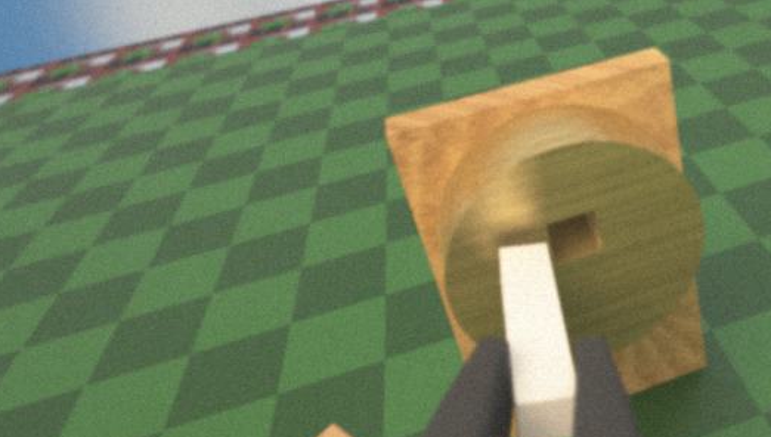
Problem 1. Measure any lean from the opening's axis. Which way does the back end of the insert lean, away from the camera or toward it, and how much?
Toward the camera, 2 degrees.
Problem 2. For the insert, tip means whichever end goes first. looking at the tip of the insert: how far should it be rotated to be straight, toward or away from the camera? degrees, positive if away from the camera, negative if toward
-2°
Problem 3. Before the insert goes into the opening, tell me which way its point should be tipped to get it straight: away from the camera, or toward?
Toward
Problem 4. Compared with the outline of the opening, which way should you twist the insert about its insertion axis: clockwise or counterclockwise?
Twist it counterclockwise.
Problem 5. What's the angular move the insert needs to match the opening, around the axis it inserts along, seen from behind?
10 degrees counterclockwise
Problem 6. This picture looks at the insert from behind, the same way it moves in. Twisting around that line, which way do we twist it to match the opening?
Counterclockwise.
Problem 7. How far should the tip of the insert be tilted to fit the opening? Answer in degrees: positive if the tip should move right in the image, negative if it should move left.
-5°
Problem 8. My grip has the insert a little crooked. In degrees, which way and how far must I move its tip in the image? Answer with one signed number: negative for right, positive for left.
5°
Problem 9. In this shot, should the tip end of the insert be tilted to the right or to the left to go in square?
It should be tilted to the left.
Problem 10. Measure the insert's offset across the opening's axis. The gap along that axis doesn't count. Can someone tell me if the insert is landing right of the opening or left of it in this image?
It's landing left of it.
